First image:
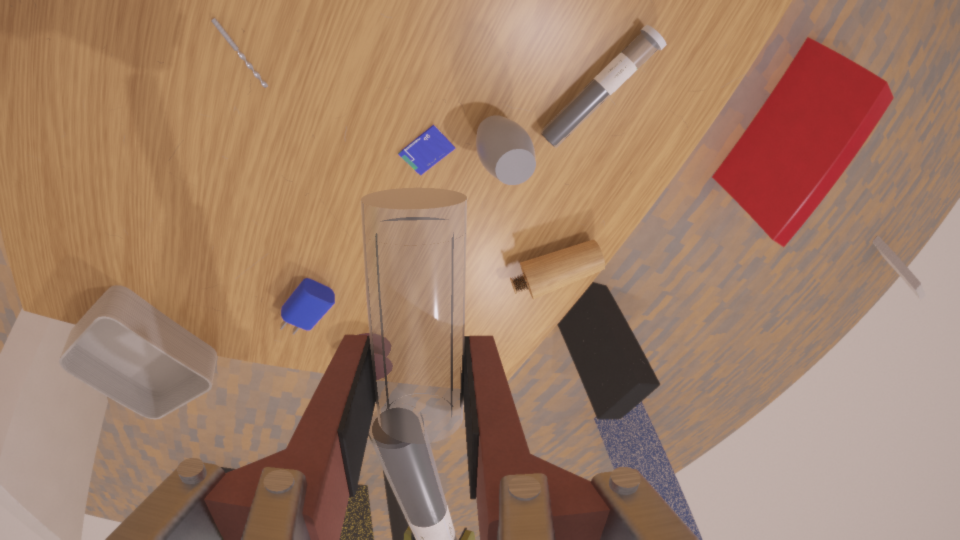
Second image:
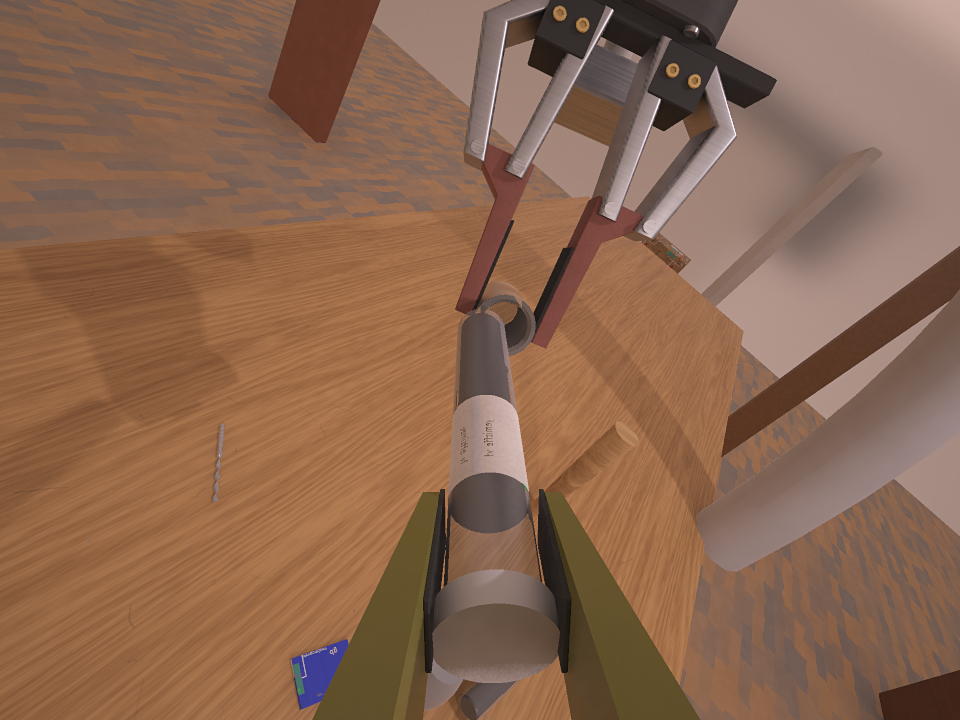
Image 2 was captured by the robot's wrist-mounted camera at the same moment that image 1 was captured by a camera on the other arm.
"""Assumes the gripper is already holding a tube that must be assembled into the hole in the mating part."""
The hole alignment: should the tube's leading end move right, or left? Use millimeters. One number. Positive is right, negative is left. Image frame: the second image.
8
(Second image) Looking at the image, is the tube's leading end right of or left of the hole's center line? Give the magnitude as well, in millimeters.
Left, 8 mm
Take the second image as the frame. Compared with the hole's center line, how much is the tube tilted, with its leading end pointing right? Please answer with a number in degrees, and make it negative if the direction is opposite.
-1
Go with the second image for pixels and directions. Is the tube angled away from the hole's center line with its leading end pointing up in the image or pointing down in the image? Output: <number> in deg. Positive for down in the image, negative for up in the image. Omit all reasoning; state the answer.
-15
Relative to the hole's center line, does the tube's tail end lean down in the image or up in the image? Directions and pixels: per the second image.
Down
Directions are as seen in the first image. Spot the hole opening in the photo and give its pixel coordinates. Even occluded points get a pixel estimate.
[420, 415]
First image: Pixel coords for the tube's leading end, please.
[394, 423]
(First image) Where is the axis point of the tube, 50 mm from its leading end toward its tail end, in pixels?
[423, 502]
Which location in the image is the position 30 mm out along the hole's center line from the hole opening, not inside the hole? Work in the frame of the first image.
[424, 489]
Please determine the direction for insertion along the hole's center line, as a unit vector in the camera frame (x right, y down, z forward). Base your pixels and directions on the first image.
[0.01, -0.93, -0.36]
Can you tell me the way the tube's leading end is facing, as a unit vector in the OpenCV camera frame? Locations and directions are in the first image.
[-0.10, -0.82, -0.56]
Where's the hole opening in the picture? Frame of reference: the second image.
[504, 326]
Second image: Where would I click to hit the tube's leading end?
[481, 329]
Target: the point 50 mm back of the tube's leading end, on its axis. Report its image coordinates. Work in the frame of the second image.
[484, 412]
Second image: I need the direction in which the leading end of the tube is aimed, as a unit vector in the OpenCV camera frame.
[-0.02, -0.48, 0.88]
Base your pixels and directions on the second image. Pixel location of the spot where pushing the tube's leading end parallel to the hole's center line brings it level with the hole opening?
[481, 326]
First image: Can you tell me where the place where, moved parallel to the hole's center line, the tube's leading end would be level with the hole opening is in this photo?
[393, 407]
